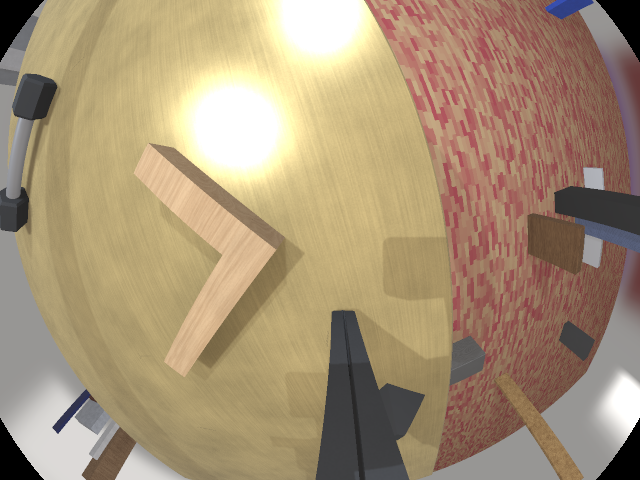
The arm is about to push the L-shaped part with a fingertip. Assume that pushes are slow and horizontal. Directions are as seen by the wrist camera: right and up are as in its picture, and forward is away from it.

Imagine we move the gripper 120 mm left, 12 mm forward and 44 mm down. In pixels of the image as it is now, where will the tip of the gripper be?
[172, 352]

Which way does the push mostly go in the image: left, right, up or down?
left

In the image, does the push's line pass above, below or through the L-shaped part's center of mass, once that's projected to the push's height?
Below it

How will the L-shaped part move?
It slides, and turns clockwise by about 10° (seen from above).
